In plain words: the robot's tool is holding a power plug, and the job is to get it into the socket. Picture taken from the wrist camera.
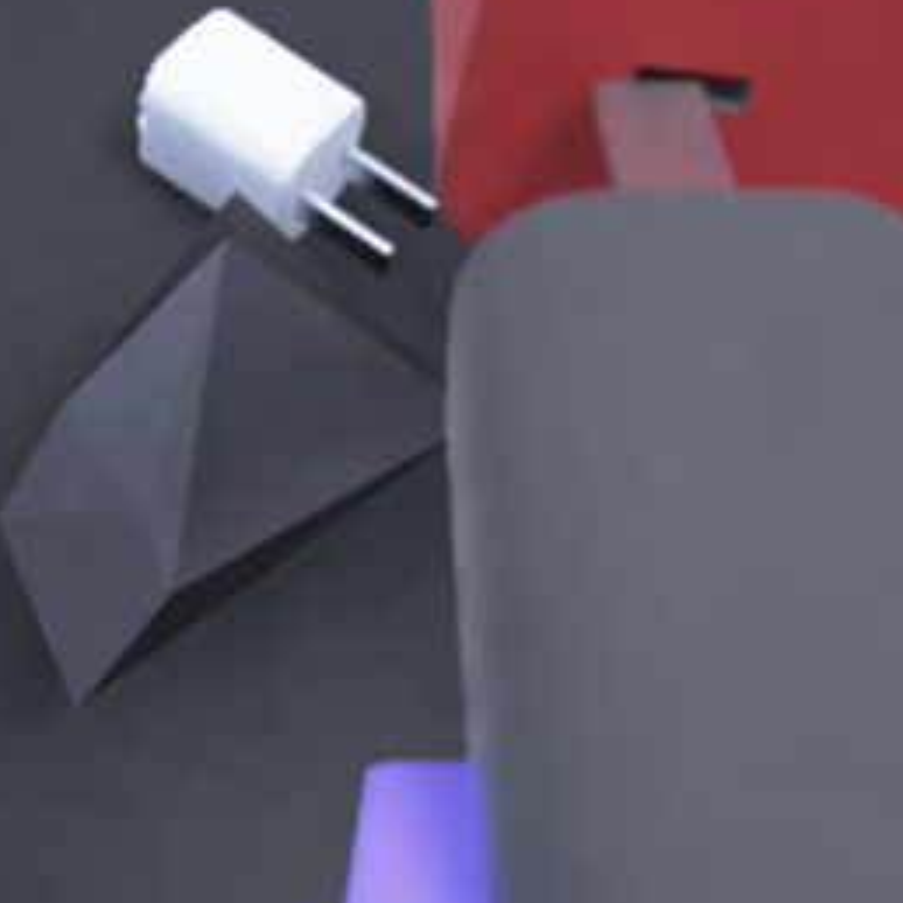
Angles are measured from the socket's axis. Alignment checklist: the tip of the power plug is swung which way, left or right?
left

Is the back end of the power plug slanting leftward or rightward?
It slants rightward.

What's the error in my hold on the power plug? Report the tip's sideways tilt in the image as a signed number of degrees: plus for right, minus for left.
-4°

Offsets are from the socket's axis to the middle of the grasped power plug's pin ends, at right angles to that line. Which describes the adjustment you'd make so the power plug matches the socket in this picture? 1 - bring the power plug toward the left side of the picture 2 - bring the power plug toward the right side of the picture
2

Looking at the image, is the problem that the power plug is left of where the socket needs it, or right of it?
It's left of it.

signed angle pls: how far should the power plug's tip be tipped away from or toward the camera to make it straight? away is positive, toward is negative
-12°

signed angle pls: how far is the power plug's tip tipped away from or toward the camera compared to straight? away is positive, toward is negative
+12°

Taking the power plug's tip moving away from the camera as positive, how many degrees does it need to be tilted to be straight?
-12°

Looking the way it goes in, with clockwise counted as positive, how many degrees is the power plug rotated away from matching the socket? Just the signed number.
-9

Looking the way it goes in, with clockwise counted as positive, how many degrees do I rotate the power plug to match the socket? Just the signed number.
+9
